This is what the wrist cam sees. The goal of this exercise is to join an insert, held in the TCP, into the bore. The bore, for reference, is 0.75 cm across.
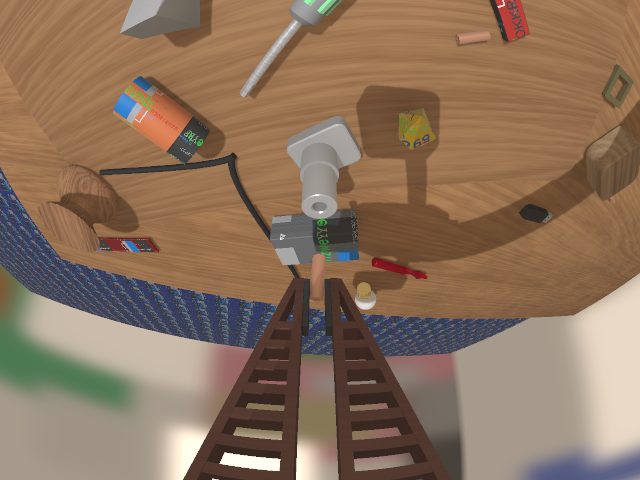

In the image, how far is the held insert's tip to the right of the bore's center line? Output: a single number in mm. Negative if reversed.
-0.1
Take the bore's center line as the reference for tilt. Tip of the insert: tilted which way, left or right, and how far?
4° to the right
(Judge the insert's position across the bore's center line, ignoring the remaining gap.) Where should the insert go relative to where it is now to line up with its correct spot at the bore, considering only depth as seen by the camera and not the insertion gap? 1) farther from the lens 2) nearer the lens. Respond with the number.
1
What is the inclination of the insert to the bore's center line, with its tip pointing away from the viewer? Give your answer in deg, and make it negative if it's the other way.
-7
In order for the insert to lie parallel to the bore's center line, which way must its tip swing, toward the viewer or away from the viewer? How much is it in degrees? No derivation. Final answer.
7° away
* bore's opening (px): x=319, y=207
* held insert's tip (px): x=319, y=257
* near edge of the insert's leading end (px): x=319, y=254
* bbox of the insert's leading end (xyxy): [312, 254, 326, 259]
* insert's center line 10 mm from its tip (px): x=318, y=277
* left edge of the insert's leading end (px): x=312, y=256
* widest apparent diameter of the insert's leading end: 13 px
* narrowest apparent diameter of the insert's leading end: 6 px
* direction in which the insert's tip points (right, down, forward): [0.07, -0.88, 0.48]
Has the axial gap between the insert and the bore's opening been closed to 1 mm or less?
no
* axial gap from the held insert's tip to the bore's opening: 31.1 mm
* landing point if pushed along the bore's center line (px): x=319, y=205
